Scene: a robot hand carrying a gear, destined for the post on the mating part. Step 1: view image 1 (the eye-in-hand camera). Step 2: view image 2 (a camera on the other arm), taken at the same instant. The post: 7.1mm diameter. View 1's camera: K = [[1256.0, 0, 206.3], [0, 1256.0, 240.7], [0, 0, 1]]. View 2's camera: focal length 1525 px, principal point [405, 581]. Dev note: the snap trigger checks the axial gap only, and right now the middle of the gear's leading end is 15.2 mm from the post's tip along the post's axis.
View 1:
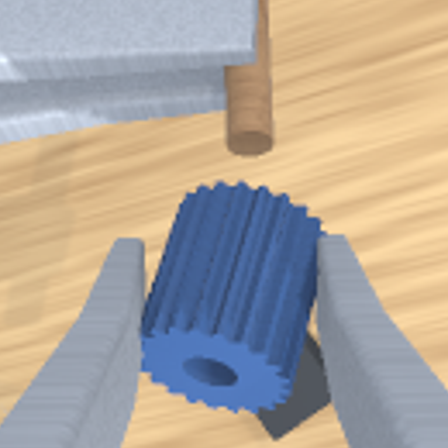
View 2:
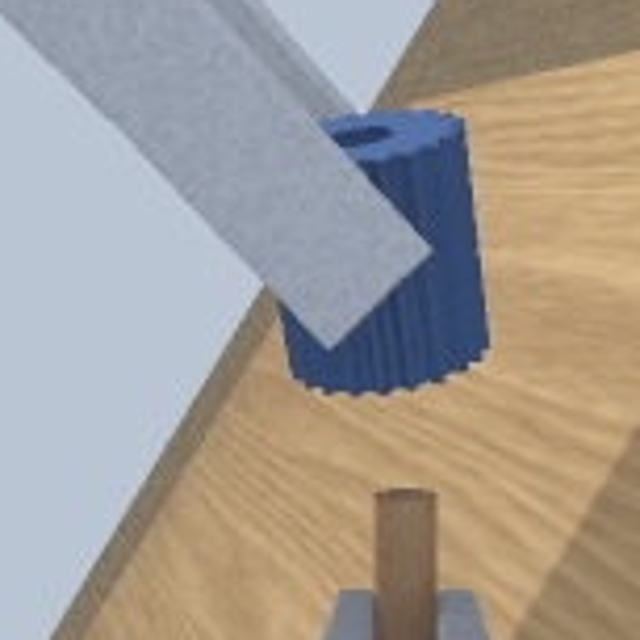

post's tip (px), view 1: [250, 144]
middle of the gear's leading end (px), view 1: [253, 228]
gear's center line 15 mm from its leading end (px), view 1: [226, 317]
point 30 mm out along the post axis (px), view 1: [255, 329]
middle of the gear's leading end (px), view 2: [389, 355]
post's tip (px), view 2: [405, 495]
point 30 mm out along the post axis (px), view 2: [405, 215]
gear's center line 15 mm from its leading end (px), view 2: [369, 219]
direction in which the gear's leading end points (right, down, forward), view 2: [0.13, 0.86, 0.49]
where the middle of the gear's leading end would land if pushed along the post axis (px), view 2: [390, 494]
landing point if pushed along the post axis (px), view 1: [250, 137]
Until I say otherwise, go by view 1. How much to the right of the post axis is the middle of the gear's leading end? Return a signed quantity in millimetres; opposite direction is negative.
0.1
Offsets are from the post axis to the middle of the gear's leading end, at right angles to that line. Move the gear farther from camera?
Yes
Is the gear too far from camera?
No
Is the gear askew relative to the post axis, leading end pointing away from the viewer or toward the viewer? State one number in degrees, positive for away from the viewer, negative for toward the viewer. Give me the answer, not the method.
6
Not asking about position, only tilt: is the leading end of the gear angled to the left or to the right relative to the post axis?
right
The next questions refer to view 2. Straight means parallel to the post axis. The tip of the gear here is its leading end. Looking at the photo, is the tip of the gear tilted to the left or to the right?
To the right.
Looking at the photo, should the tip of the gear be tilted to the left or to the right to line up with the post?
To the left.
